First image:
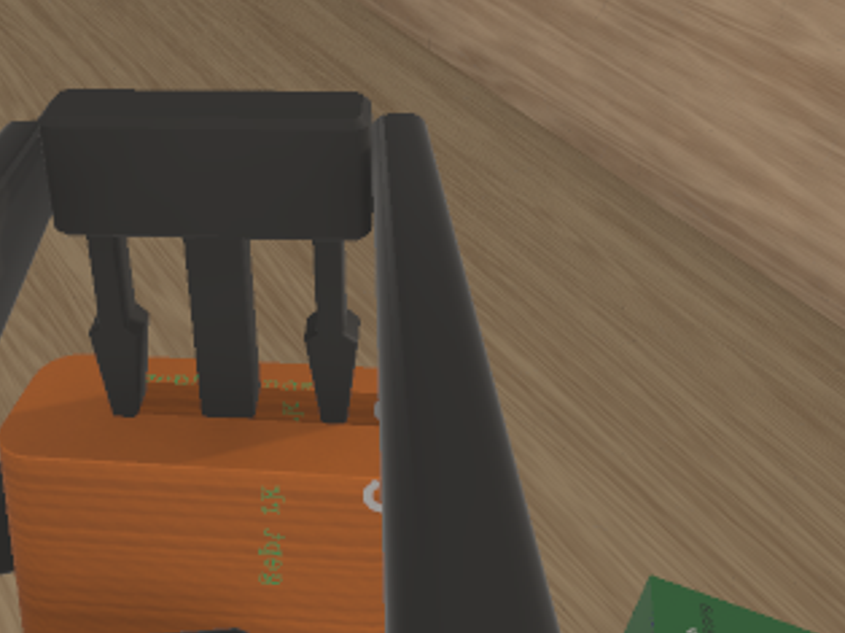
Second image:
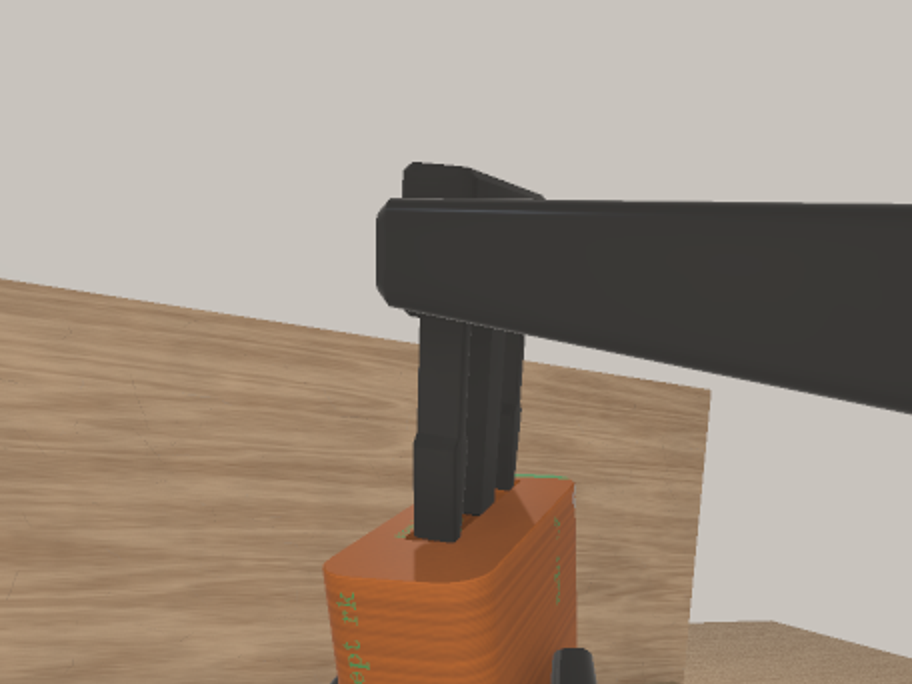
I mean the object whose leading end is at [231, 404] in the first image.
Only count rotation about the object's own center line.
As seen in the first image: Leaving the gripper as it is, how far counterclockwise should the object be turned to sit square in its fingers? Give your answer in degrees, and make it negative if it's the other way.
4
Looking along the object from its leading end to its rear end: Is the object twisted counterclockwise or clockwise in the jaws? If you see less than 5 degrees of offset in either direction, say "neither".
neither
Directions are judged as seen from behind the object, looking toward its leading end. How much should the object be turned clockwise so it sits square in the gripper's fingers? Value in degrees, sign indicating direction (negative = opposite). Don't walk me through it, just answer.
-4
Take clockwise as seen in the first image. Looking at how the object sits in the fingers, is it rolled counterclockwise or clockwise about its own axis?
Clockwise
